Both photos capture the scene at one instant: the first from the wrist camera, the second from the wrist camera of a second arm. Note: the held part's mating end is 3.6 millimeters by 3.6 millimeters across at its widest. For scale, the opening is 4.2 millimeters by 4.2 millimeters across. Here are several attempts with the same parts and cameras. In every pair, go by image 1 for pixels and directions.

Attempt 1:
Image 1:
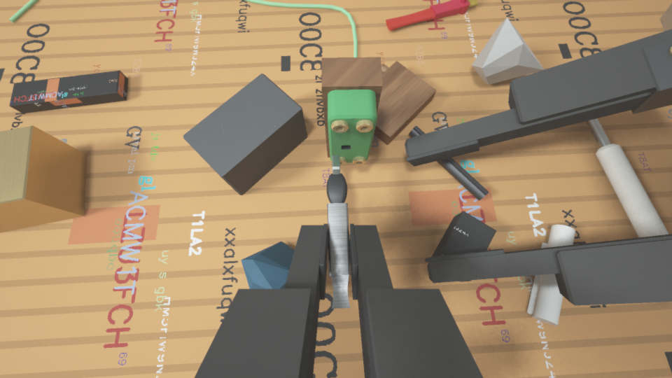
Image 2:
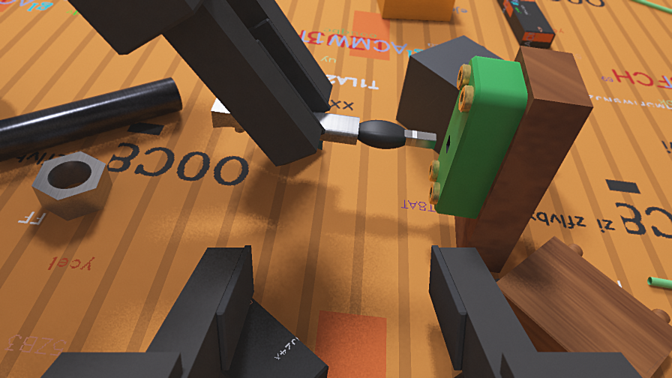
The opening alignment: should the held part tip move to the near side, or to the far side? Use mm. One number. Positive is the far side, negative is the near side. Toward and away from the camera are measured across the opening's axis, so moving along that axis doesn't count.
-3.5

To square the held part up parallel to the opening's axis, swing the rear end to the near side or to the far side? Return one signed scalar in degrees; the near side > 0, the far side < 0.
0

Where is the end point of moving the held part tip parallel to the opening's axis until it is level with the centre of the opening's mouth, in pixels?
(335, 150)

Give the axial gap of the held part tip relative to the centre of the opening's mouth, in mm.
3.0

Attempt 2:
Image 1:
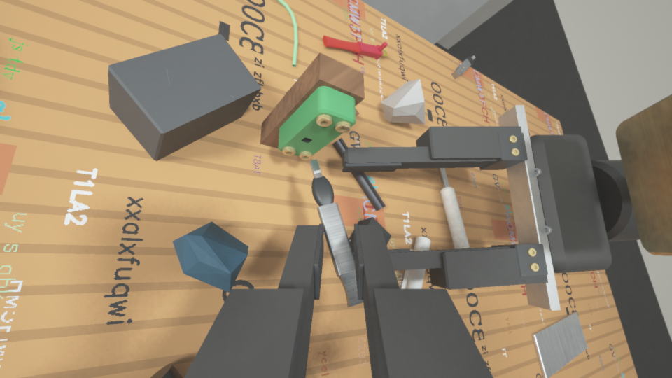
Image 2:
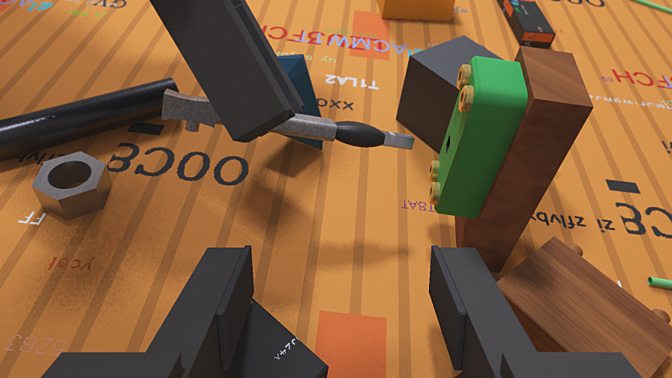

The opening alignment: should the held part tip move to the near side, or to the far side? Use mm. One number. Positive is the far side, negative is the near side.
-0.4

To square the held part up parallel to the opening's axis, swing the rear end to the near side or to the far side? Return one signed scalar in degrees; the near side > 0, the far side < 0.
-4

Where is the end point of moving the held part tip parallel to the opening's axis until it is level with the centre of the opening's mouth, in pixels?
(313, 140)

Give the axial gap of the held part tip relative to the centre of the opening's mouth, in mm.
11.0

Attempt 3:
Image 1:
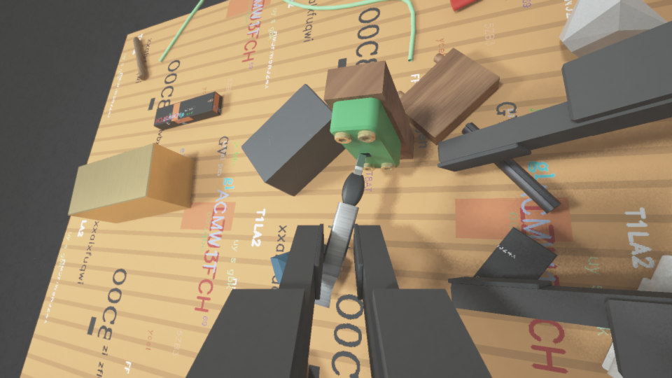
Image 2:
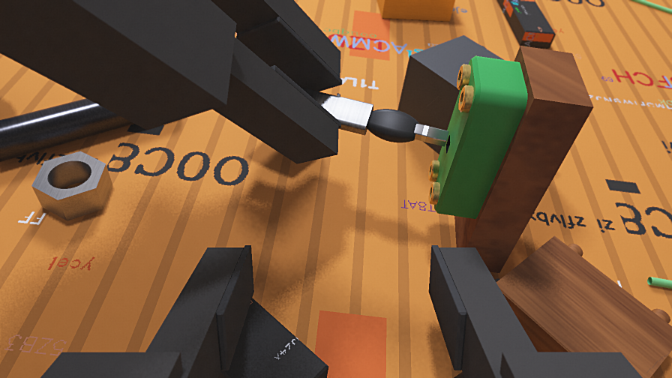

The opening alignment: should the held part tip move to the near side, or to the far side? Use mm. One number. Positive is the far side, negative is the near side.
0.4

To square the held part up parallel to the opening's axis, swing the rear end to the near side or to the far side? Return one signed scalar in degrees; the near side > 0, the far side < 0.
5

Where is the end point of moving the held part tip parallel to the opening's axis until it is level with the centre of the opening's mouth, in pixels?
(362, 154)

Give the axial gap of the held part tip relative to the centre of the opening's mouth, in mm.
0.6

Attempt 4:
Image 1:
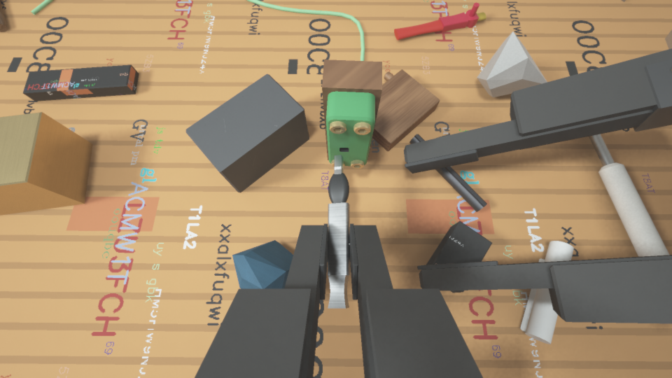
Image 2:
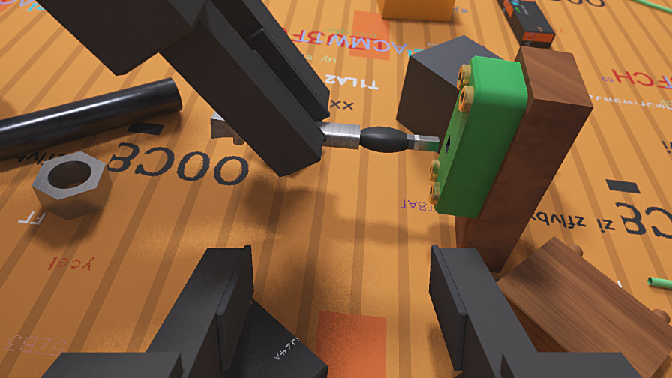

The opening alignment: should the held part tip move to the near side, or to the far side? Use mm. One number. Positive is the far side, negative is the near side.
-2.7

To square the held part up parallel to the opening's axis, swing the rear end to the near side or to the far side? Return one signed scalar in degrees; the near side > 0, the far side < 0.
2

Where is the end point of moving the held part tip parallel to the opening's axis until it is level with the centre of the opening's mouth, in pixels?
(339, 152)

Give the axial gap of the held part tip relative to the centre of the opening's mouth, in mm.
2.3
